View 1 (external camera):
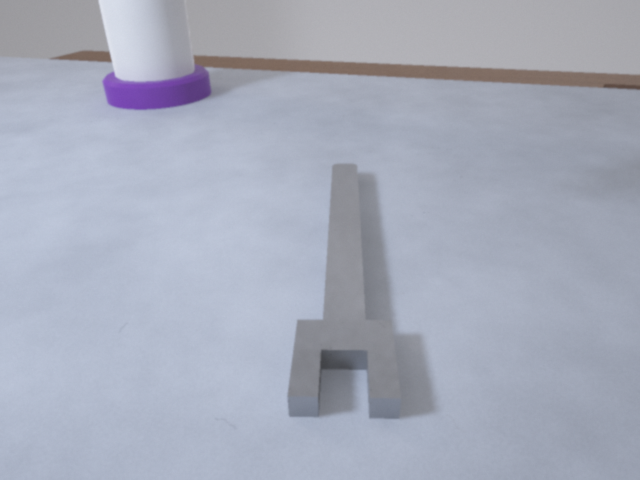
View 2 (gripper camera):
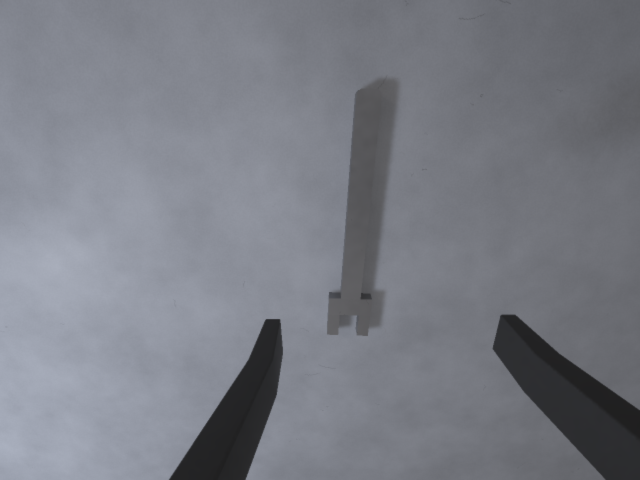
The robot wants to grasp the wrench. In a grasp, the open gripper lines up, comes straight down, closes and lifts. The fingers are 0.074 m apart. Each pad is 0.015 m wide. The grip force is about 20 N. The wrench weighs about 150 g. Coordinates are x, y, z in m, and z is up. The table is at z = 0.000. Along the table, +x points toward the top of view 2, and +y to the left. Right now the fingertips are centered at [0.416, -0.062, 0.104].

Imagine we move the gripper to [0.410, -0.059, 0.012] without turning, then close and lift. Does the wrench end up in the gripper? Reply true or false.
false

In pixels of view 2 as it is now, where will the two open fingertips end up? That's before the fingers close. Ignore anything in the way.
[293, 244] and [412, 242]

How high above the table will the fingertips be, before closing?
0.012 m

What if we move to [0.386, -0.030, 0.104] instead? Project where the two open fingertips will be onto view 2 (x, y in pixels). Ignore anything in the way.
[201, 398] and [395, 395]

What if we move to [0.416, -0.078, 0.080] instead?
[327, 297] and [505, 294]

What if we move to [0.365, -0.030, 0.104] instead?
[208, 437] and [389, 434]

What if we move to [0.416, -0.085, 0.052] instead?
[338, 266] and [487, 263]
